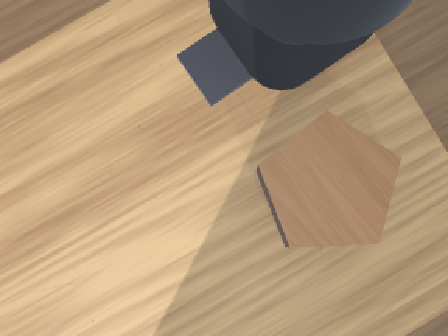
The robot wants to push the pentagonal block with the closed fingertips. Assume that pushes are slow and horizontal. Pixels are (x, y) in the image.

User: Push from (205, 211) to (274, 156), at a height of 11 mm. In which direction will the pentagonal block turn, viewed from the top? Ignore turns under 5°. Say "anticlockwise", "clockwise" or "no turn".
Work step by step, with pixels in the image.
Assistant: In the image, it goes mostly right.
The center of mass is at (326, 186).
The push's line passes above the center of mass.
Pushing right, above the center of mass, turns it clockwise.
Answer: clockwise
